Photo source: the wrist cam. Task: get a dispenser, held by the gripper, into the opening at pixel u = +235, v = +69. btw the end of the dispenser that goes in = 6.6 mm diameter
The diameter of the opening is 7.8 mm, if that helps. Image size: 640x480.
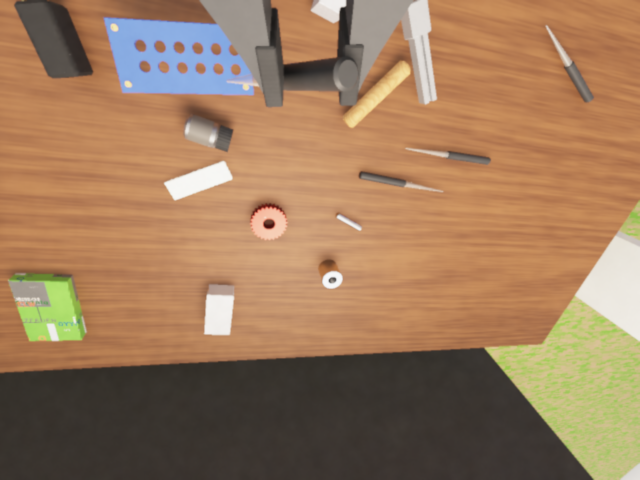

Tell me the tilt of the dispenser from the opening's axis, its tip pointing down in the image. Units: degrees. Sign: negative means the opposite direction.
3

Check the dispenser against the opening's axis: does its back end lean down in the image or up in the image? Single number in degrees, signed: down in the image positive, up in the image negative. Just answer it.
-3

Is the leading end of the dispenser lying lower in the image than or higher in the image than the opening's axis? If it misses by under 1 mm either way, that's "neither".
lower

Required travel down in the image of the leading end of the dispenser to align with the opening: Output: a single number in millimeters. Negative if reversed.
-5.2

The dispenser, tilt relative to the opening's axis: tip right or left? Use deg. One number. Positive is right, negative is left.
-21

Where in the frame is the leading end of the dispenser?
[227, 80]

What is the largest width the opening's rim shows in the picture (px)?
12 px

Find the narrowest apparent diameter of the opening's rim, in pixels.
10 px

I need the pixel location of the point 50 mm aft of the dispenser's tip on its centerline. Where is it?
[262, 78]

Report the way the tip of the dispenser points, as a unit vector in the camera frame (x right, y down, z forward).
[-0.53, -0.38, 0.76]

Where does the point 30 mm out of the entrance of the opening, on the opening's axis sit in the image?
[233, 69]

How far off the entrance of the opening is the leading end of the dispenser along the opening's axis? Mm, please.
Unclear when looking along the axis: probably 59 to 87 mm. A look from the side would settle it.

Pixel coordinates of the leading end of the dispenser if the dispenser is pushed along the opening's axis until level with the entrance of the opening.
[233, 77]
